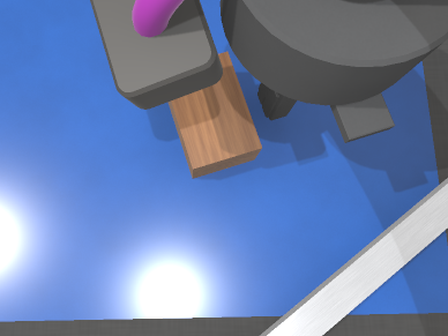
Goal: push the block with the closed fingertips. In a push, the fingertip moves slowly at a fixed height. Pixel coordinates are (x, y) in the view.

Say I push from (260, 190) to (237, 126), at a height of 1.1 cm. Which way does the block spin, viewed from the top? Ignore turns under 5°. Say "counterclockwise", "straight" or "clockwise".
counterclockwise

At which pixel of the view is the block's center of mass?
(209, 116)
